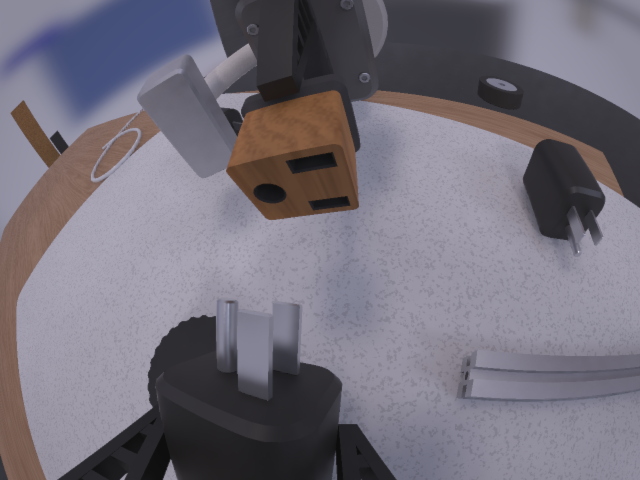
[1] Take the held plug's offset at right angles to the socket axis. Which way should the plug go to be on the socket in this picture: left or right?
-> right
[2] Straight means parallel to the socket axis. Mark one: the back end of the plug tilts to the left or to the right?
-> right
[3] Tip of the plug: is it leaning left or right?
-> Left.
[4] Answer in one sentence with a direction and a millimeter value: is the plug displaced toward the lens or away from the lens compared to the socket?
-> It is displaced 10.2 mm away from the lens.
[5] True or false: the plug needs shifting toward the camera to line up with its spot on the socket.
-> True
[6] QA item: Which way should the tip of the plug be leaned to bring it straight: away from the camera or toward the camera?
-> The tip should be leaned 21° away from the camera.
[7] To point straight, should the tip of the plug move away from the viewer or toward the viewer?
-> away
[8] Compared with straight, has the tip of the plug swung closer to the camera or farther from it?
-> closer
